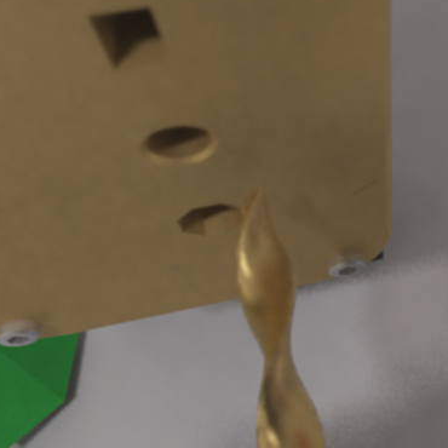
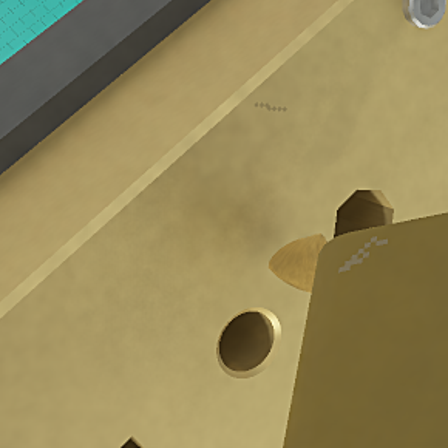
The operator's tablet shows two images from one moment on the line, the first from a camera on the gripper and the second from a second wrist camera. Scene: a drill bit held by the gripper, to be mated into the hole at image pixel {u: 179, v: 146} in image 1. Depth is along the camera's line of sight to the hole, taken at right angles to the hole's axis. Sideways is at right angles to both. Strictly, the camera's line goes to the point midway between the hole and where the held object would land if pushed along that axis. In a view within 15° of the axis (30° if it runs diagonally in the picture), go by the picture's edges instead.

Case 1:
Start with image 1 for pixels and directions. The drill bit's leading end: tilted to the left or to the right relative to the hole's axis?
Left

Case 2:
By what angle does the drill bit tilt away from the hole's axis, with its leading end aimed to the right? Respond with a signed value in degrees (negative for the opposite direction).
-3

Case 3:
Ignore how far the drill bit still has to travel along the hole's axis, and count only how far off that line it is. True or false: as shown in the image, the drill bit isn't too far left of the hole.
True

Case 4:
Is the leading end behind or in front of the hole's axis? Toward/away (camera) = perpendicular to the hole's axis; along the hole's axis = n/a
Behind
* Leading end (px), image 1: [254, 204]
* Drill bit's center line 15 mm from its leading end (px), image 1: [283, 389]
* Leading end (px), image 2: [292, 254]
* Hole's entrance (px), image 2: [249, 342]
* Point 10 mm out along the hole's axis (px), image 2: [311, 379]
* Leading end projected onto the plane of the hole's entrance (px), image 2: [275, 246]
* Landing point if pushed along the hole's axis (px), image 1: [251, 173]
